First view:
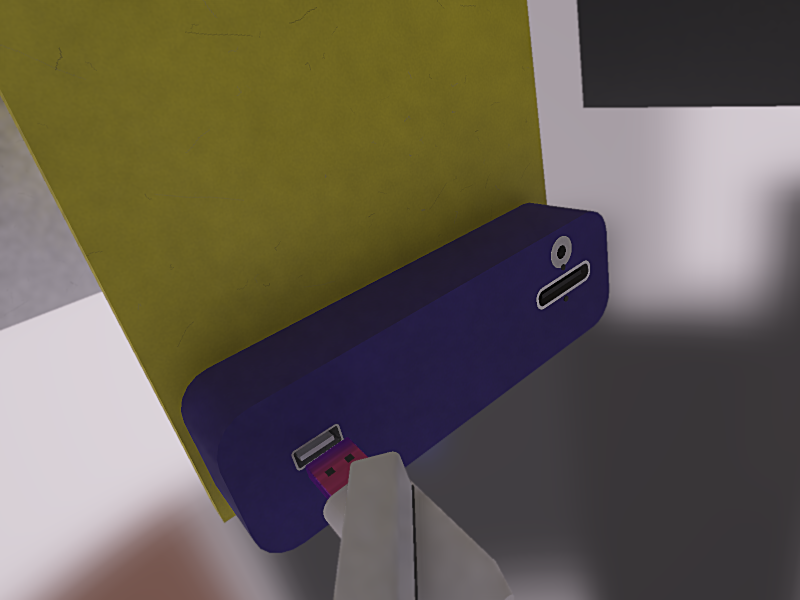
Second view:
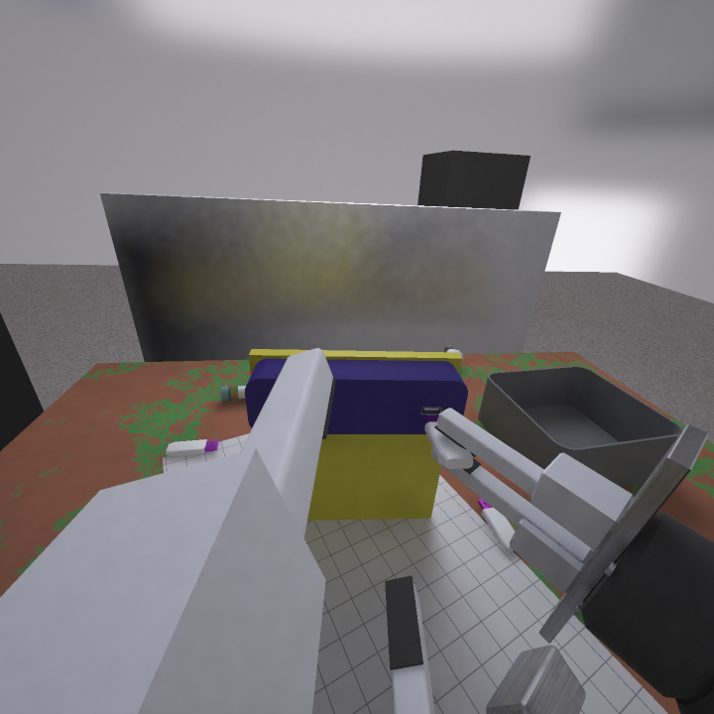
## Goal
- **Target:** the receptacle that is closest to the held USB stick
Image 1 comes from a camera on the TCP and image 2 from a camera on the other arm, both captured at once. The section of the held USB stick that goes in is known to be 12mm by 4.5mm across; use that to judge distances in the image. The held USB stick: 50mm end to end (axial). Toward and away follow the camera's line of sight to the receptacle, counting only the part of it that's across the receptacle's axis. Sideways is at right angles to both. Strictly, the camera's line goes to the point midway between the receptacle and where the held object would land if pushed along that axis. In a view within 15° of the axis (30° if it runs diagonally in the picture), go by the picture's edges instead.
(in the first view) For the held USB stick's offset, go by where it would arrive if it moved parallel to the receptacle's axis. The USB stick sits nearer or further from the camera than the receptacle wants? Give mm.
Nearer, 1.0 mm.

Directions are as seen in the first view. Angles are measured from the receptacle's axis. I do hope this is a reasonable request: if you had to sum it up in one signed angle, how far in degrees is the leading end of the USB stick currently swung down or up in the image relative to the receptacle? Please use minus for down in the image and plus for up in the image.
+3.5°

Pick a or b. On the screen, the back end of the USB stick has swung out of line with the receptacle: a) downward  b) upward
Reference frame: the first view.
a

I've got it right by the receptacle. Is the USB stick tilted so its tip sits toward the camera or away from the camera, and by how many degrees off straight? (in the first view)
Tip toward the camera, 9.1°

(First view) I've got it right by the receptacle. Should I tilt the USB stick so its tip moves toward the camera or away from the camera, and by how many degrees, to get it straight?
Tip away from the camera, 9.1°

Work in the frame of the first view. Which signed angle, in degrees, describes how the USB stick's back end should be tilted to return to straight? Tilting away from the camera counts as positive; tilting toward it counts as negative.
-9.1°
